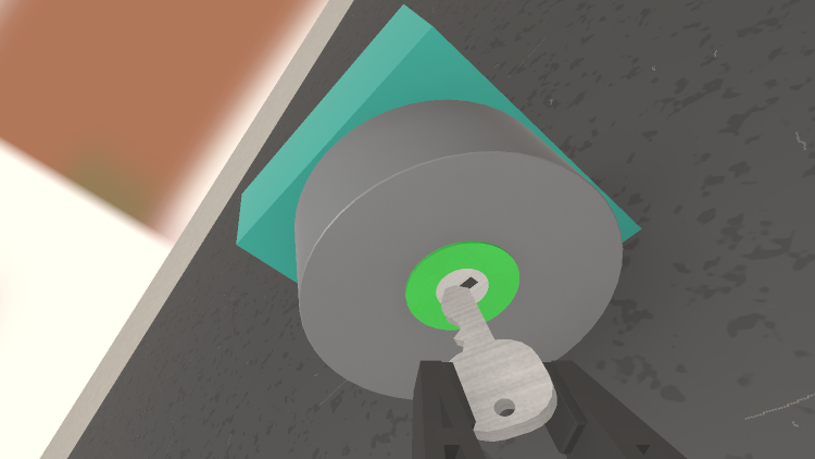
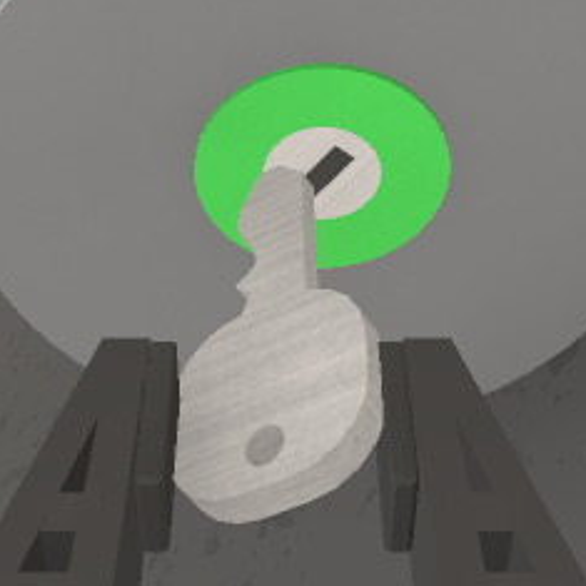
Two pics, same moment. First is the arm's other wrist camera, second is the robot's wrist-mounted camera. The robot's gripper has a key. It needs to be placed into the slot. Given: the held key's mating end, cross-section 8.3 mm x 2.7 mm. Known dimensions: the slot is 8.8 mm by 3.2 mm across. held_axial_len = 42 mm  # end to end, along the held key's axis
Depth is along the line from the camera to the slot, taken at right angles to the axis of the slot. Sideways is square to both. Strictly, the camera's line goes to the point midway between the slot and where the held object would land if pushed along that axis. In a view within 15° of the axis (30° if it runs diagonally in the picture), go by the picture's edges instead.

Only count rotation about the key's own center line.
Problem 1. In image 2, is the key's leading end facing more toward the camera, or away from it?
away
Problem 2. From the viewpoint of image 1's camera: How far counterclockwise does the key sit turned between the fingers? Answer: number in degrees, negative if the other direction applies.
30
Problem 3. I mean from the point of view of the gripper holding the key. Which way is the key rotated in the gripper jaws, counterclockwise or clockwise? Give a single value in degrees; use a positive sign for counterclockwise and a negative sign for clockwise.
30
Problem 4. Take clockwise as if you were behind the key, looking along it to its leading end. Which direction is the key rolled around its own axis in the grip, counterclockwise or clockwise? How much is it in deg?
30° counterclockwise
